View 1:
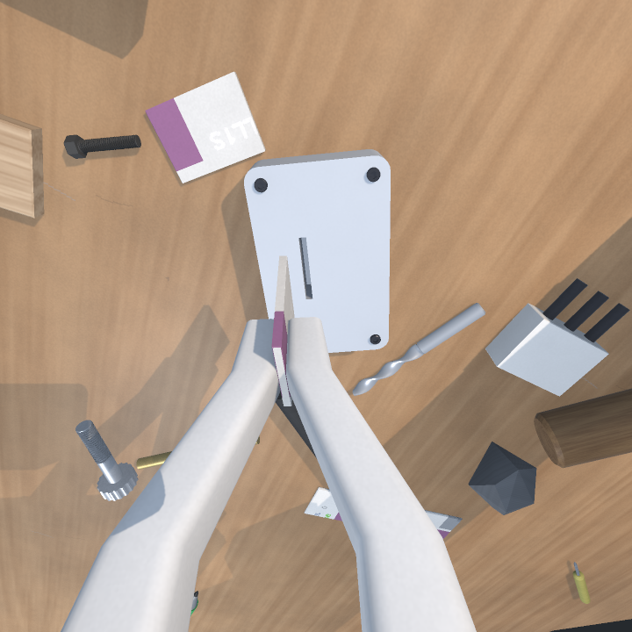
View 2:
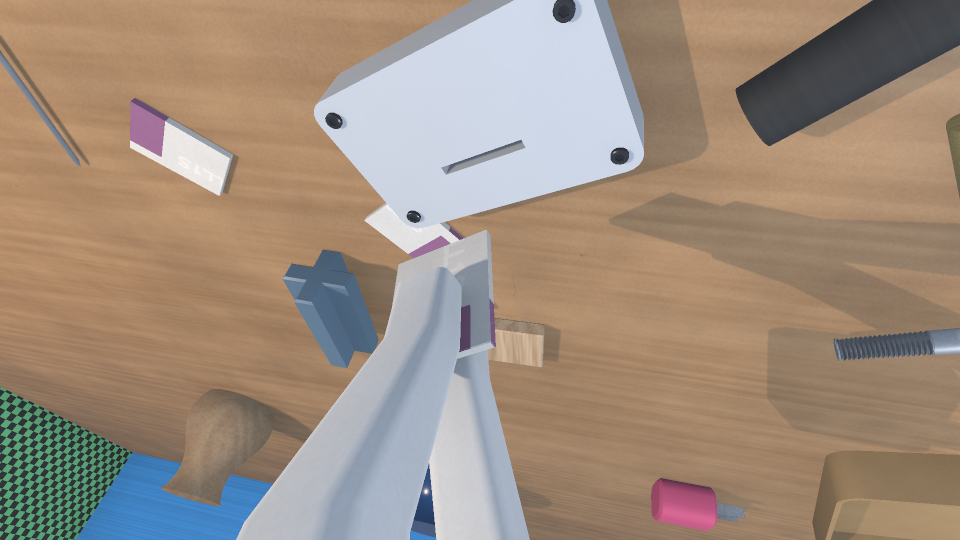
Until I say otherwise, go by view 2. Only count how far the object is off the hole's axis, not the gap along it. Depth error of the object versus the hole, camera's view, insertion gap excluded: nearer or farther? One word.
farther
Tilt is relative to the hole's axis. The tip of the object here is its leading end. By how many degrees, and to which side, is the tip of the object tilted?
10.3° to the left
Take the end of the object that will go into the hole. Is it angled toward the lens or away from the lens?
Away from the lens
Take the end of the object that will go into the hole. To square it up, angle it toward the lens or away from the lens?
Toward the lens
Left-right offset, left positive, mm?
1.8 mm
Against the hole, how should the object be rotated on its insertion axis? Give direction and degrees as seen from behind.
Anticlockwise 2.5°
